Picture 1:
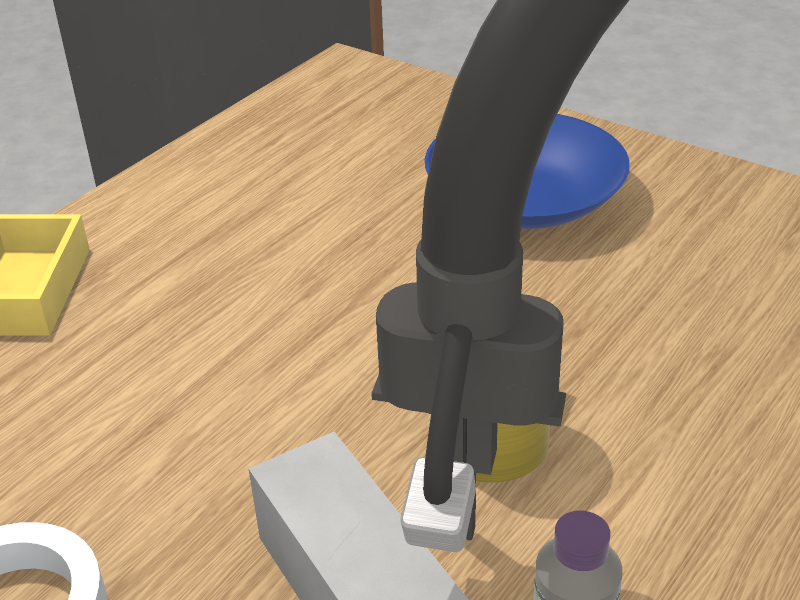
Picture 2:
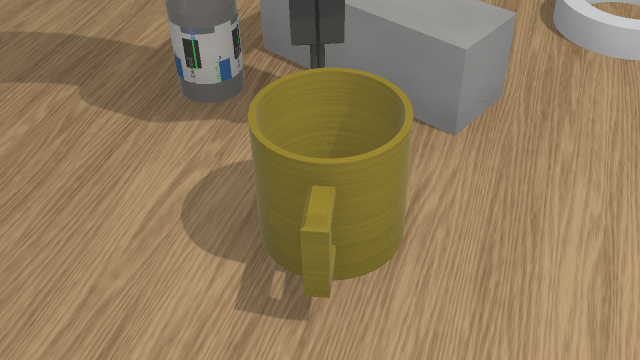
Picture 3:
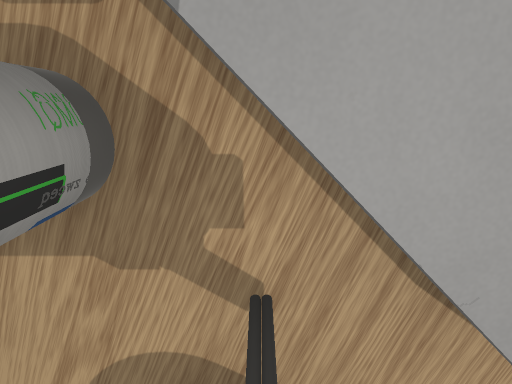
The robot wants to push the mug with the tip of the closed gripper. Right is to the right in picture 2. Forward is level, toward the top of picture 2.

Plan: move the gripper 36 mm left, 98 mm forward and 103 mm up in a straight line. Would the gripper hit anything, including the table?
No
